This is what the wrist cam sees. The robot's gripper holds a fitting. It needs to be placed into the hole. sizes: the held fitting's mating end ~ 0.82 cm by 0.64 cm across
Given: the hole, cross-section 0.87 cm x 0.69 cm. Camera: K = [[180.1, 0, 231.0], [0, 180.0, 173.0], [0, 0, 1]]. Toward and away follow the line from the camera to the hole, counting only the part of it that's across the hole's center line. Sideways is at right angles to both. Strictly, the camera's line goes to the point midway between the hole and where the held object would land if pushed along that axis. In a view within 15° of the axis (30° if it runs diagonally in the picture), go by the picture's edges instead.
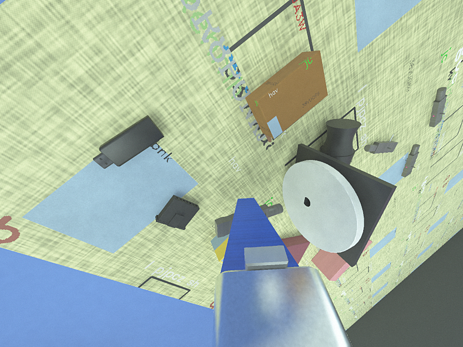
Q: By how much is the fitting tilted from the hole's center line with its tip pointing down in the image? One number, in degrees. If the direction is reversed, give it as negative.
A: 1.9
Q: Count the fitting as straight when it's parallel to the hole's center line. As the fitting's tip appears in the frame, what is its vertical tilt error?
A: Tip tilted down
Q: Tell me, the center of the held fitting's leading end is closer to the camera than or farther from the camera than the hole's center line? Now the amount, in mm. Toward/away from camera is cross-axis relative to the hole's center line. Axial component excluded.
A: farther, 0.2 mm
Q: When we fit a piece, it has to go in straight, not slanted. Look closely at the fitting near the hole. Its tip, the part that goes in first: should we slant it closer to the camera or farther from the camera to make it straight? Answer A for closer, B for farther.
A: A
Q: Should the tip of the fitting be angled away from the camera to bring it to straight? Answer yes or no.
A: no
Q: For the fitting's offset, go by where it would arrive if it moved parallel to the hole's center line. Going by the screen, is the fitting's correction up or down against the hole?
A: The correction is down on the screen.
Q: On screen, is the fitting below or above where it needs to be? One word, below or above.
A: above
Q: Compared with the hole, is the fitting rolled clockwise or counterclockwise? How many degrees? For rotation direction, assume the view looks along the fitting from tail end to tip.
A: Unclear from this view: somewhere between 6.0° clockwise and 33.0° counterclockwise. A closer look or another angle would help.
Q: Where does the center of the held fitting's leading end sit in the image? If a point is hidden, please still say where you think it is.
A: [280, 208]
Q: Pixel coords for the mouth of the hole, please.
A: [306, 201]
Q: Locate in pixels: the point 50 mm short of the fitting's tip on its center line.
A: [223, 226]
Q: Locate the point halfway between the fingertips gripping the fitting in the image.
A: [246, 212]
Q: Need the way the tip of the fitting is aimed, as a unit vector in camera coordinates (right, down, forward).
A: [0.91, -0.20, 0.36]
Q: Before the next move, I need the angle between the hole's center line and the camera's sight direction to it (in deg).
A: 52.2°
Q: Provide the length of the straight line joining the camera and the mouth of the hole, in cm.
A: 16.9 cm
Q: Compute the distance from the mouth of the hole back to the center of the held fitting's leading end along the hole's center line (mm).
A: 25.9 mm
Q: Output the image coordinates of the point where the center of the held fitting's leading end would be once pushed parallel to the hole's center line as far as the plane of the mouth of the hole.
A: [304, 198]
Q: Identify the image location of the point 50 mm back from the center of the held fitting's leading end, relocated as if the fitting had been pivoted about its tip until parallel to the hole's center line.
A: [223, 229]
